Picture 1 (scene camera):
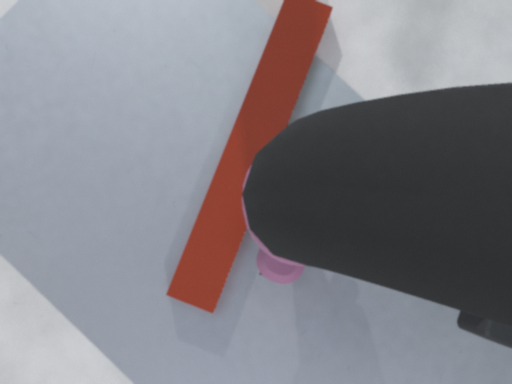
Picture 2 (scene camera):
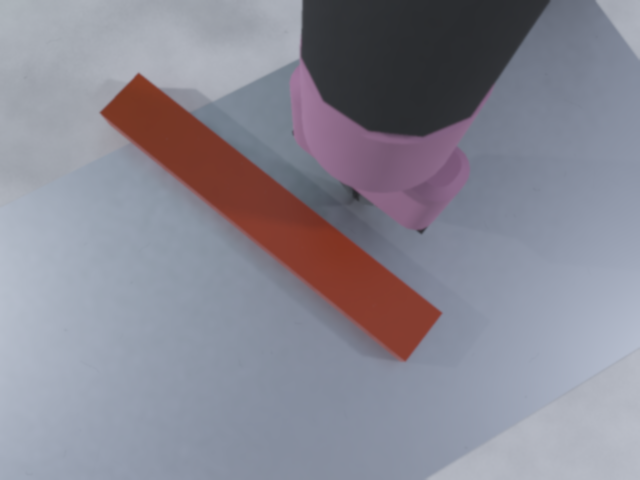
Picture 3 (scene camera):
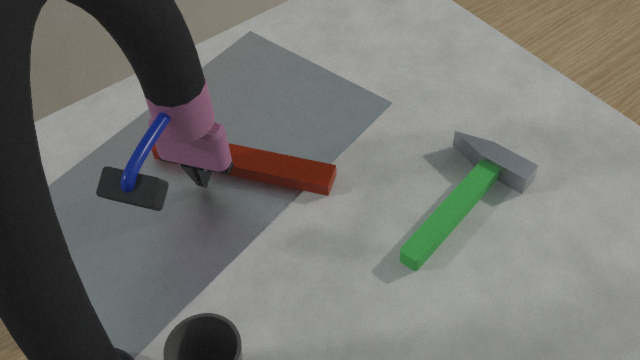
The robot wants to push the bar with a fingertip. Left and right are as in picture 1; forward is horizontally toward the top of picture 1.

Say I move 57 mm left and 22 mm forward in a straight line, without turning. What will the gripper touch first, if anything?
The bar
